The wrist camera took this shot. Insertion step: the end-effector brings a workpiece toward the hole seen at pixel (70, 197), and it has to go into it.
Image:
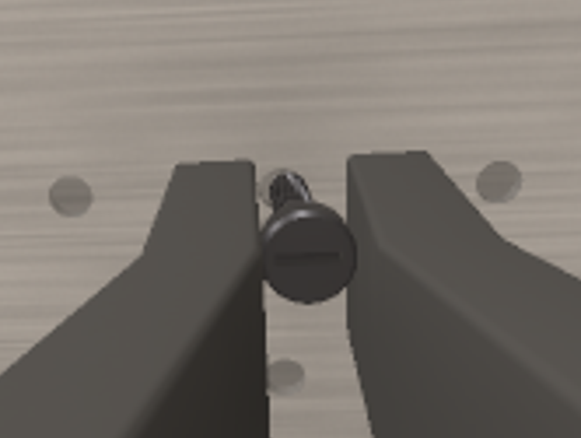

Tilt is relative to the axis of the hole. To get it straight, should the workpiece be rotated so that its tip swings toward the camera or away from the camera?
Toward the camera
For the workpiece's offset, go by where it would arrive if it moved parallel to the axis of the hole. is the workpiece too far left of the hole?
no
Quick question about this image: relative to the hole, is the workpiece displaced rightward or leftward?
It's displaced rightward.
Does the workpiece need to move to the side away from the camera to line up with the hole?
Yes
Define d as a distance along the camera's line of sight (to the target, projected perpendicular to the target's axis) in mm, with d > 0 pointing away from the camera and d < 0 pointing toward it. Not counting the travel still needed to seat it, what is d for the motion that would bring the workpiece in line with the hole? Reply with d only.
5.7
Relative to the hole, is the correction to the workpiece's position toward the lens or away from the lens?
Away from the lens
